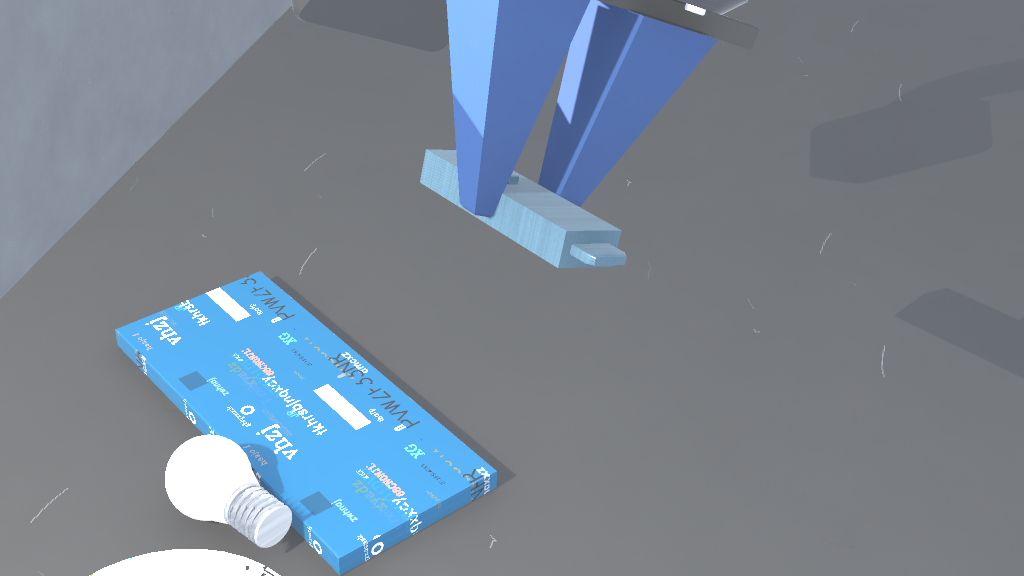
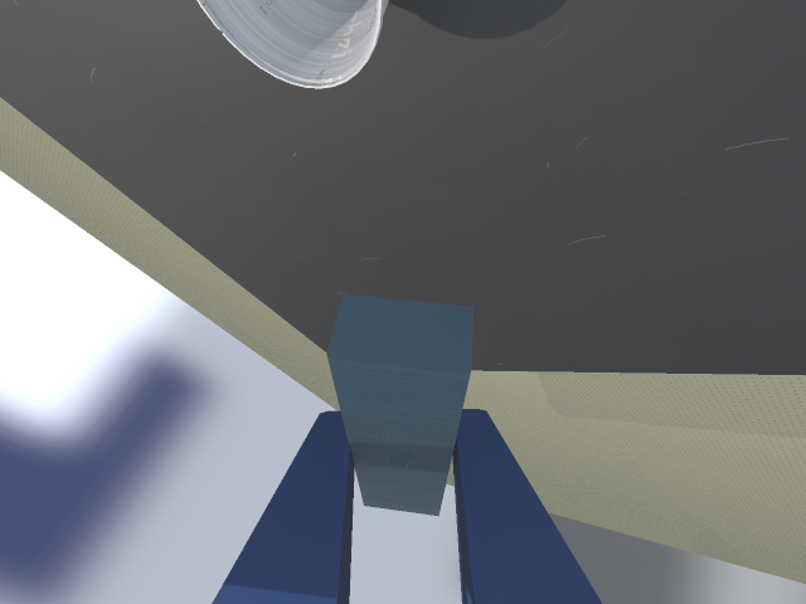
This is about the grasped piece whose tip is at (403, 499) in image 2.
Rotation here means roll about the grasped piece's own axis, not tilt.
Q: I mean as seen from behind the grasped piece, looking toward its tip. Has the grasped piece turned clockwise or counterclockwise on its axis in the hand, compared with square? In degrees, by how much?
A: clockwise, 8°
